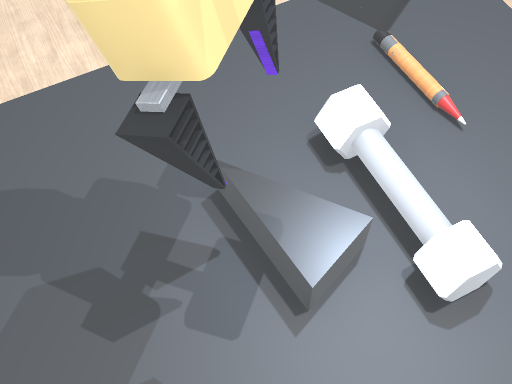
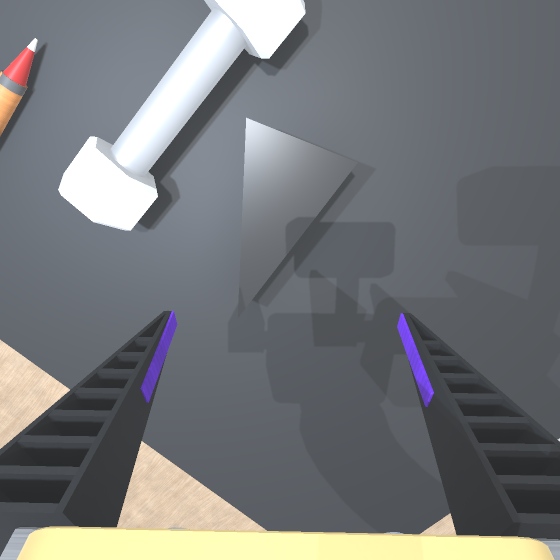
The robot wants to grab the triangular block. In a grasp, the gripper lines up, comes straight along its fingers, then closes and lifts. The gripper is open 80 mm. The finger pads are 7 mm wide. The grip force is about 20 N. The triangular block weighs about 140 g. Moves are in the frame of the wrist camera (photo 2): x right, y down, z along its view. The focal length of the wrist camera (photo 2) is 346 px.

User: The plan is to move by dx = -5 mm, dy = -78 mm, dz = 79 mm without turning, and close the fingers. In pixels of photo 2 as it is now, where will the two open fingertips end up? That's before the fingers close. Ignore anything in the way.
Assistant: (207, 171) and (343, 171)

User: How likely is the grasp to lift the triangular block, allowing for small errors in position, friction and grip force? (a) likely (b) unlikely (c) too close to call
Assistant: b
